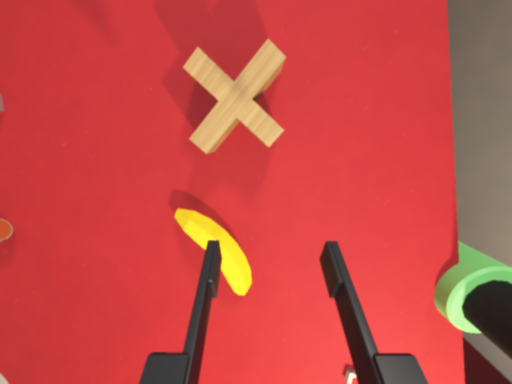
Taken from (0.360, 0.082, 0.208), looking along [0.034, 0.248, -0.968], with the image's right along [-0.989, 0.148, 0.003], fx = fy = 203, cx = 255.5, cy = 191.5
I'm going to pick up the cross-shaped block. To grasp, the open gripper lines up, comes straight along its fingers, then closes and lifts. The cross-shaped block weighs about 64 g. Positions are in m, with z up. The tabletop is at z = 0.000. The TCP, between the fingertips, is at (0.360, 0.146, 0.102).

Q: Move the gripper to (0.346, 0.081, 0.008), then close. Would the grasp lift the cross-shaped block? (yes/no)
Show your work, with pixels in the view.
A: Open fingertips: (238, 135) and (300, 135)
Their height above the table: 0.008 m
Way in: a finger hits the cross-shaped block at (230, 128).
Answer: no

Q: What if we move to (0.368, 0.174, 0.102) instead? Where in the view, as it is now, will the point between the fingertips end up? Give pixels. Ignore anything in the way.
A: (264, 291)

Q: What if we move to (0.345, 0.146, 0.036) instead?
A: (282, 208)

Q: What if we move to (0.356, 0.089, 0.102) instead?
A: (264, 151)

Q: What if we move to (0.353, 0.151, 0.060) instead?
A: (277, 227)
